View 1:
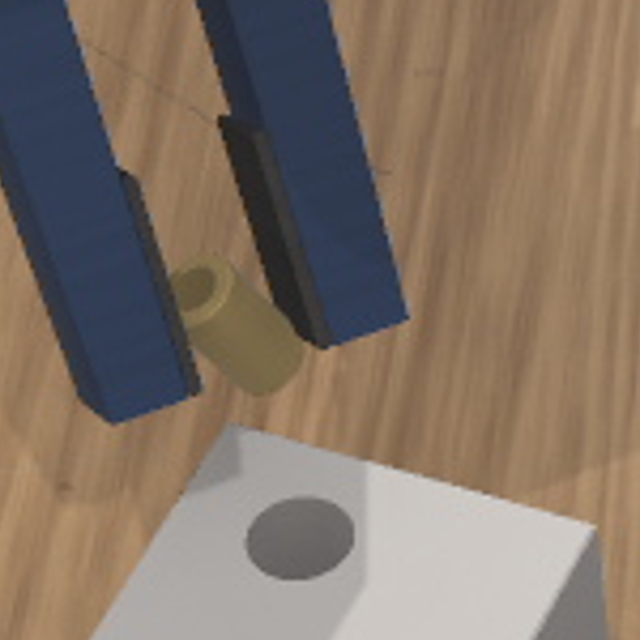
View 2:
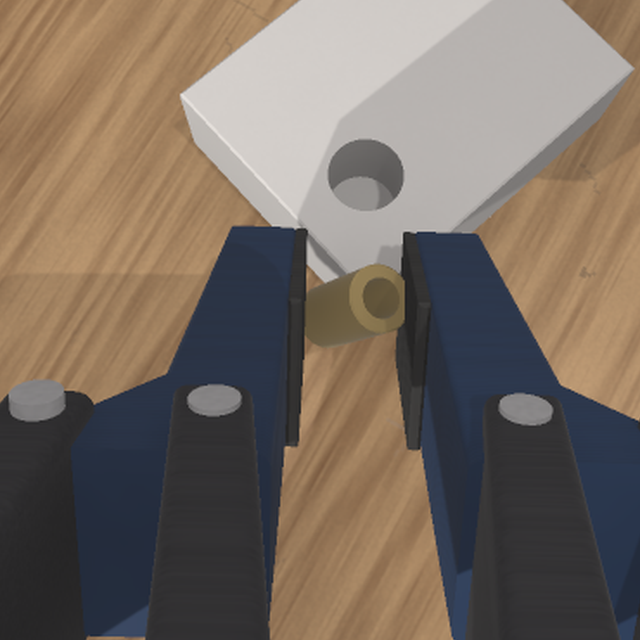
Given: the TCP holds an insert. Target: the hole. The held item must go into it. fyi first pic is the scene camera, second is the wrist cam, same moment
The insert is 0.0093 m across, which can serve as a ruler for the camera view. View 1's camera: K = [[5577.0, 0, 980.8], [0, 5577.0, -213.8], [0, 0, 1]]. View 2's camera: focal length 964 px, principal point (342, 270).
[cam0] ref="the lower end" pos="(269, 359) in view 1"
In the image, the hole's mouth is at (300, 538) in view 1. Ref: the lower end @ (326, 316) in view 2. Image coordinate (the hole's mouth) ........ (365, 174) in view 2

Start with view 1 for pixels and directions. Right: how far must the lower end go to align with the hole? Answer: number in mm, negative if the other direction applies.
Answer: +0.3
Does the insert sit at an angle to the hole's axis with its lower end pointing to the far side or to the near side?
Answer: far side
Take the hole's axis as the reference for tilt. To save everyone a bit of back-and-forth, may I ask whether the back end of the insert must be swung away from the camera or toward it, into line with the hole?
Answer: Away
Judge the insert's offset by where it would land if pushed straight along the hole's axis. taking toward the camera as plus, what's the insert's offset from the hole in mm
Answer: -24.0 mm
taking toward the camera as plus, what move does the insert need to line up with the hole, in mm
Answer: +24.0 mm
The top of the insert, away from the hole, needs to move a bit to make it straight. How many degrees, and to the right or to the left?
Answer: 25° to the right
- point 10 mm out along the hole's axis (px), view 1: (290, 478)
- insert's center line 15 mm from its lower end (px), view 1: (200, 294)
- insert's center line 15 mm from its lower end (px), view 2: (376, 299)
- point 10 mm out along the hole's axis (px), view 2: (369, 150)
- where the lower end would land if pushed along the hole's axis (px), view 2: (326, 320)
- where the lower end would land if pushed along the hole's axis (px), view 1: (272, 378)
